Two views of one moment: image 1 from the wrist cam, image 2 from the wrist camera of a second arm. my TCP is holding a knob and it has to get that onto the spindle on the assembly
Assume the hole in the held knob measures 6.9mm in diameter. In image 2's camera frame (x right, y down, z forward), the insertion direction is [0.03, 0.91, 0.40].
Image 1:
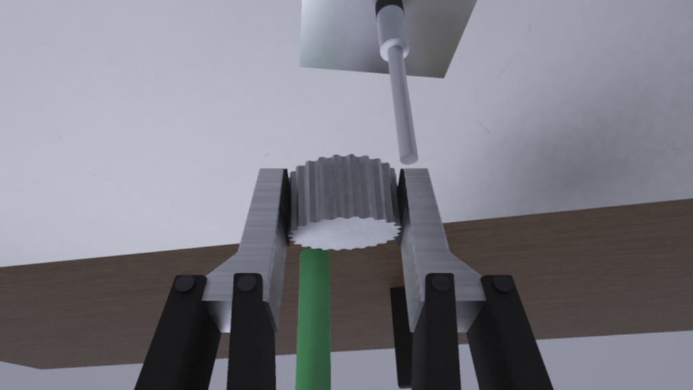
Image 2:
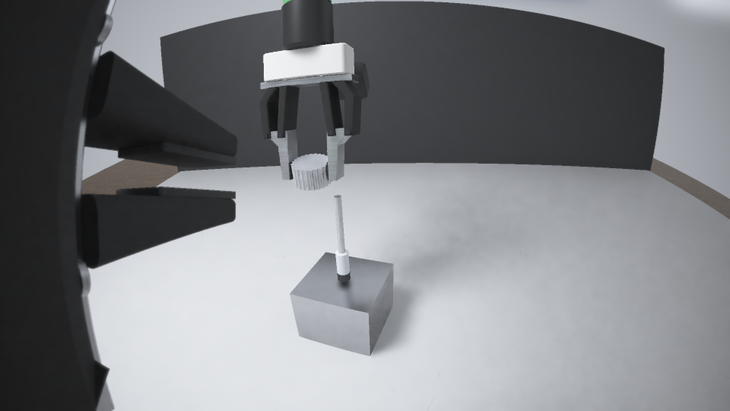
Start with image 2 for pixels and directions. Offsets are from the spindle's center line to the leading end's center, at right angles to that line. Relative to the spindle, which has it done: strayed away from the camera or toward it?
away

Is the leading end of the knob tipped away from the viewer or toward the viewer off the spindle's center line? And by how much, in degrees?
Away, 10°

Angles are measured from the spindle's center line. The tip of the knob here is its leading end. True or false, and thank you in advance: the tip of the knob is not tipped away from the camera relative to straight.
False

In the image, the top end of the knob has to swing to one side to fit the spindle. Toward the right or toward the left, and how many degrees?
Toward the right, 2°

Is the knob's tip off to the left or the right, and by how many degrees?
The right, 2°

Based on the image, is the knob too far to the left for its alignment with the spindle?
Yes

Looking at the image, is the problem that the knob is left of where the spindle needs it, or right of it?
It's left of it.
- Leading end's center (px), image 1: [342, 179]
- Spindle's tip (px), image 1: [409, 159]
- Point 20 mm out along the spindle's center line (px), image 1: [415, 207]
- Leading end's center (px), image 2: [313, 180]
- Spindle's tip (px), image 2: [337, 196]
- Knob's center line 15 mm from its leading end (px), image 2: [311, 166]
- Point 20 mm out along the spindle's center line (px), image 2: [336, 175]
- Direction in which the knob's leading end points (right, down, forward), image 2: [0.04, 0.83, 0.55]
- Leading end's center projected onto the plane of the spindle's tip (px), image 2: [314, 192]
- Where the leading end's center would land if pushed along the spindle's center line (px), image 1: [341, 151]
